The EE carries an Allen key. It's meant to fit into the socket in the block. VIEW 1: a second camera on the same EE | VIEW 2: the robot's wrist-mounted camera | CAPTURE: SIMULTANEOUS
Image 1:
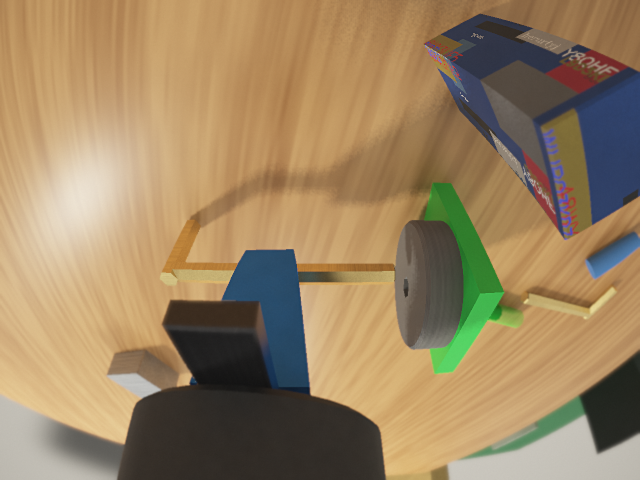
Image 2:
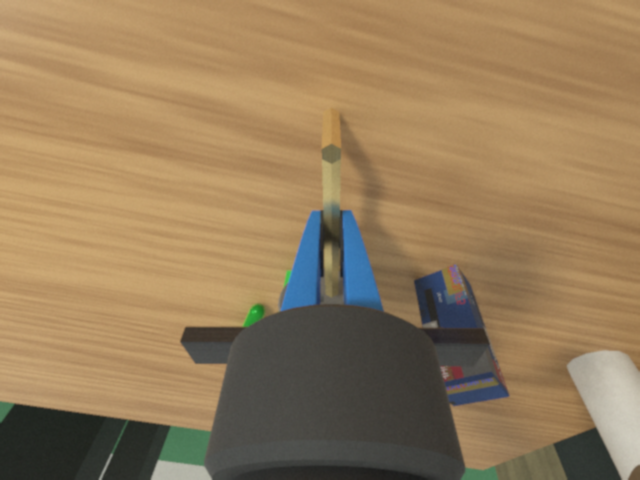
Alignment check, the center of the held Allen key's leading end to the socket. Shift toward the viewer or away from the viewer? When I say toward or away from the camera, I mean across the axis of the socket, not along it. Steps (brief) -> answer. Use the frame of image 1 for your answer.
Image 1: tip at (393, 273), socket at (405, 287)
Image 2: tip at (331, 292), socket at (317, 297)
Let g be the gap along the axis, d the offset away from image 1's camera, and s the offset downward in image 1
s ≈ -5.0 mm
In image 1 it looks 4.4 mm out along the axis: 0.97 g + 0.25 d = 4.4
In image 2 it looks 8.0 mm across the axis (right is positive): -0.67 d - 0.74 s = 8.0
Solving: g = 6.2 mm, d = -6.4 mm
Final answer: Away
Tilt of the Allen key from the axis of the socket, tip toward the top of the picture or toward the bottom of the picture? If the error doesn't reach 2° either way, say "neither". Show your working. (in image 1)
Tip at (393, 273)
50 mm back along its center line: (255, 273)
If it were straight, that would be at (255, 273)
The difference has a component of 0.0 px toward the bottom of the picture
At about 2.77 px/mm, that's 0.0 / 2.77 = 0.0 mm
Its back end leans asin(0.0 / 50) = 0° that way
Final answer: neither
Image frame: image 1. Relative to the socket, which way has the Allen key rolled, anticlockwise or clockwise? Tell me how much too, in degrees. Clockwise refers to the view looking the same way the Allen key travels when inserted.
Anticlockwise, 3°
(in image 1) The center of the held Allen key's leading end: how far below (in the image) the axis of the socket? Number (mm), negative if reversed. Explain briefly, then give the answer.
Tip at (393, 273), socket at (405, 287)
Gap along the axis ≈ 6.2 mm
Pushed straight in, it lands at (410, 273)
Its miss has a component of 13.4 px toward the top of the picture
Scale that way ≈ 2.68 px/mm
Offset = 13.4 / 2.68 = 5.0 mm
Final answer: -5.0
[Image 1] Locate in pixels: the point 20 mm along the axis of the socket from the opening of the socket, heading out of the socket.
(354, 288)
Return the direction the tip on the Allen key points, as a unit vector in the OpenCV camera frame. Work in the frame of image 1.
[1.00, 0.00, -0.01]
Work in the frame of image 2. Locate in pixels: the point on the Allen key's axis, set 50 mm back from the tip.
(331, 220)
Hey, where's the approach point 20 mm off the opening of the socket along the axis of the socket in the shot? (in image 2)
(316, 274)
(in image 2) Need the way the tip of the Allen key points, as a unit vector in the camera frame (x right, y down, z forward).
[0.03, 0.73, 0.68]
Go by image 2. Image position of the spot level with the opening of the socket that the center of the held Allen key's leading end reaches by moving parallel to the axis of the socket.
(331, 299)
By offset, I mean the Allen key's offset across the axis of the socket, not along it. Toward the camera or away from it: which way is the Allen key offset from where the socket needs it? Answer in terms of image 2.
Toward
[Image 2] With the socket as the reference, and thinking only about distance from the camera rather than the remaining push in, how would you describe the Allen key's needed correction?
Further from the camera
